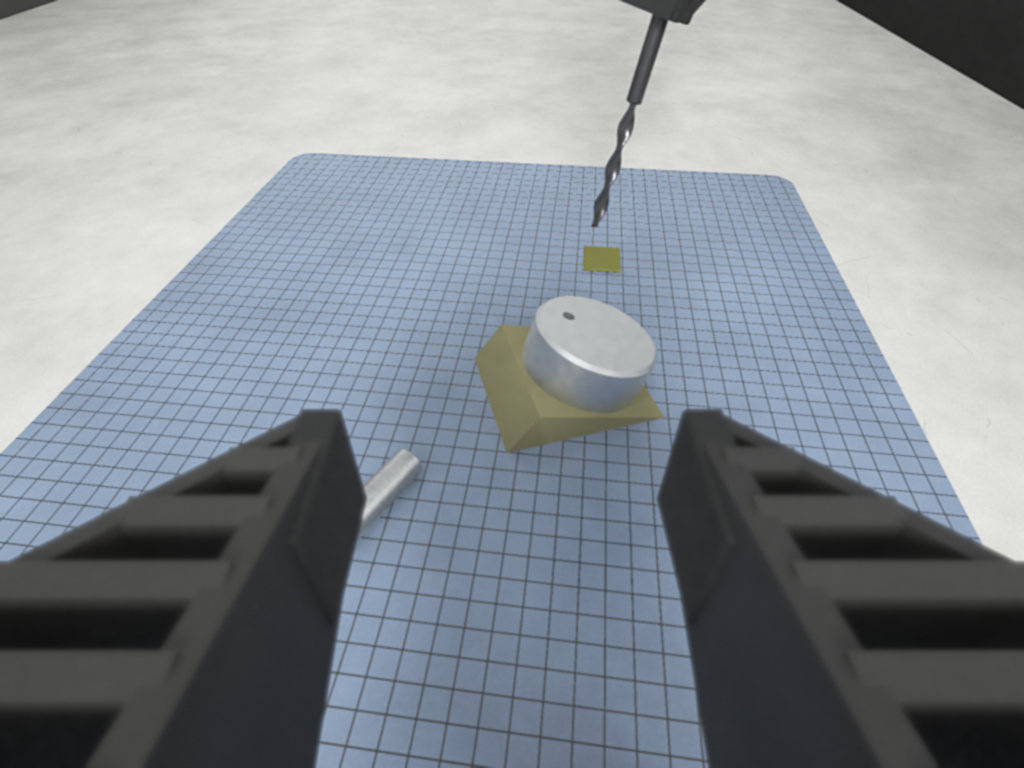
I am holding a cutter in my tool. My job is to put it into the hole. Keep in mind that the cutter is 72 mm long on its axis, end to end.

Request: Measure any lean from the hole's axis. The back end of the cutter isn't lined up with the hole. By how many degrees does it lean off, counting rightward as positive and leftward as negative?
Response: -5°

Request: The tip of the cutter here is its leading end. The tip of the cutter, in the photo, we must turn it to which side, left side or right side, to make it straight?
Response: left

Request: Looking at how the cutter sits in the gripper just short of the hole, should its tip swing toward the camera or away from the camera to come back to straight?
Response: Its tip should swing 3° away from the camera.

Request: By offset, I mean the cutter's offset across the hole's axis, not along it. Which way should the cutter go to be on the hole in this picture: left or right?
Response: right

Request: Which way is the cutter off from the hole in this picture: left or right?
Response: left
